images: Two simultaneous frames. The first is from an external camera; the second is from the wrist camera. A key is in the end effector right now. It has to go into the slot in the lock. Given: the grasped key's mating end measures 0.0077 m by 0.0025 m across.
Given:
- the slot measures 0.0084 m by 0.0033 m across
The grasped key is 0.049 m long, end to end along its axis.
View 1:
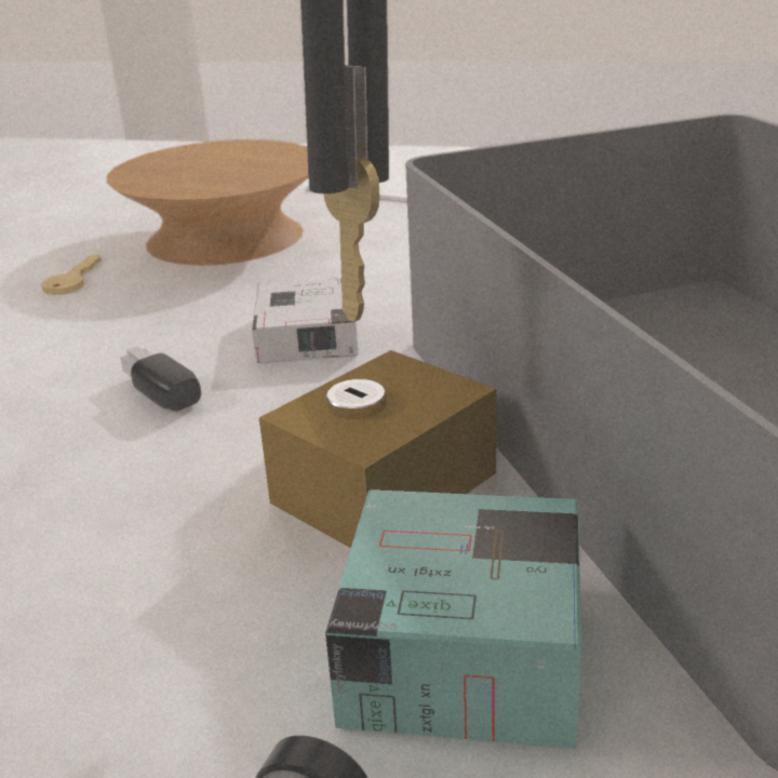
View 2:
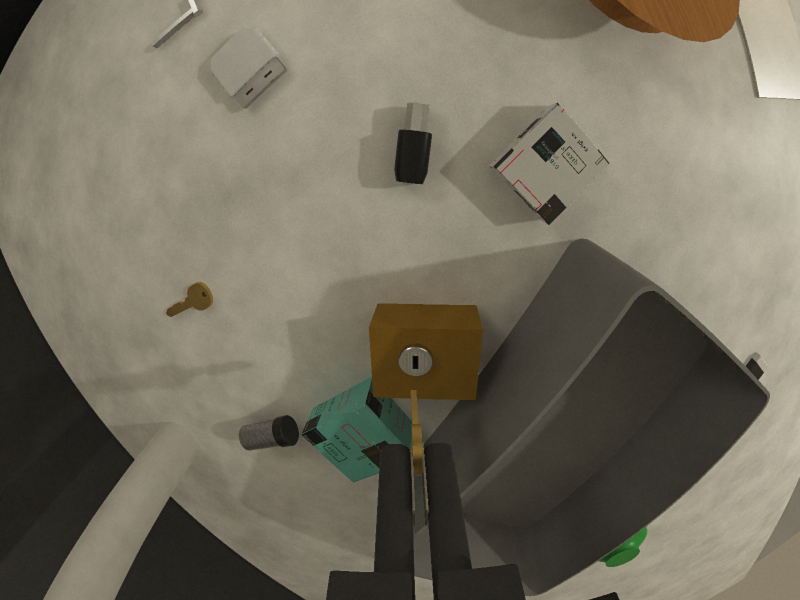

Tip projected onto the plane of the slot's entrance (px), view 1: [359, 393]

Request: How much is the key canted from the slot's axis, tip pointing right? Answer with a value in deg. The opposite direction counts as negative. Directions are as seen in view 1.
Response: -2

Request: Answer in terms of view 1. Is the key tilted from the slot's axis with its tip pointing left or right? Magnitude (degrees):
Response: Left, 2 degrees
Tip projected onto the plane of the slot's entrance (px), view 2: [415, 364]
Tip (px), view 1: [354, 320]
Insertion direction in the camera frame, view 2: [0.09, -0.38, 0.92]
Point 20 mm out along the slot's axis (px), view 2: [413, 383]

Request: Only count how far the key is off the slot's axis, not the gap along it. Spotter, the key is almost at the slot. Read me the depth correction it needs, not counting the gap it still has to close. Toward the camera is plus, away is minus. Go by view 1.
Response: -1 mm

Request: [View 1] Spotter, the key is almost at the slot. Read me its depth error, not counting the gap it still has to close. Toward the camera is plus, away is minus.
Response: +1 mm
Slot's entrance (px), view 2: [415, 362]
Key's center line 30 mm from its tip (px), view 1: [351, 222]

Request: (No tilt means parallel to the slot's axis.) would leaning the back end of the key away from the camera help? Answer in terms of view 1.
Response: no

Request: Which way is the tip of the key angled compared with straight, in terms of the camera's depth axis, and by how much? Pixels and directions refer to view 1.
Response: Toward the camera, 5°
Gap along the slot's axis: 25 mm
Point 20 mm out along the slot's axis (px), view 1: [351, 335]
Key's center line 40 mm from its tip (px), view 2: [416, 450]
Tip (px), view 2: [413, 393]
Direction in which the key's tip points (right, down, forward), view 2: [0.00, -0.35, 0.94]
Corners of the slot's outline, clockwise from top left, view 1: [342, 390], [350, 386], [369, 394], [361, 398]
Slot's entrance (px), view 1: [355, 392]

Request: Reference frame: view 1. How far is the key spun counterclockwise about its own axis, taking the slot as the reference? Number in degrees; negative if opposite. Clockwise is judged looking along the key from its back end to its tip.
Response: 0

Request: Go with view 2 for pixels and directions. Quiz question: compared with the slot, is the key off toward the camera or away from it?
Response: Away from it
